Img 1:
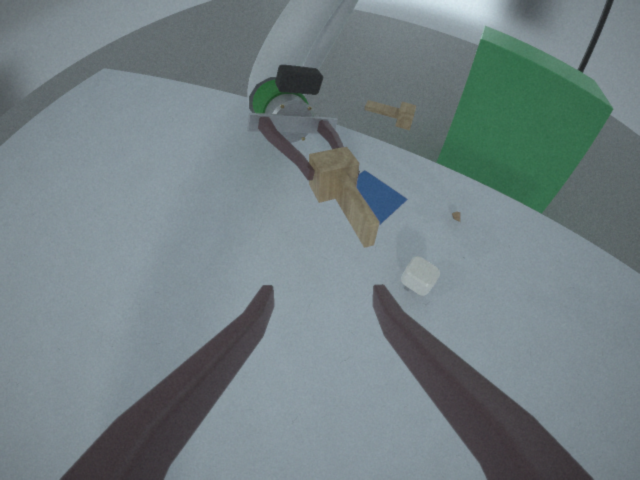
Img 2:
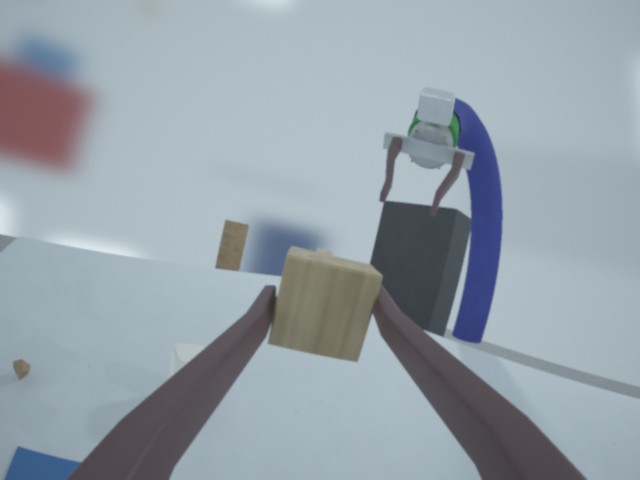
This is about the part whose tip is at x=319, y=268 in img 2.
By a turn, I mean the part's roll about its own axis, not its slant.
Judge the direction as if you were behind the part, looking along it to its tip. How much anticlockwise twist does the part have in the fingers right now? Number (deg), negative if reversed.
-14
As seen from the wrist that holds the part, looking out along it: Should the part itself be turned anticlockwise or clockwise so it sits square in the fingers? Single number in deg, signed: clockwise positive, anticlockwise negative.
-14
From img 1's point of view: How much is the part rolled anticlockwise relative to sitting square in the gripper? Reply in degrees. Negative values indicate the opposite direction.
14
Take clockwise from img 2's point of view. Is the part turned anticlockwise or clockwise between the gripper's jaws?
clockwise
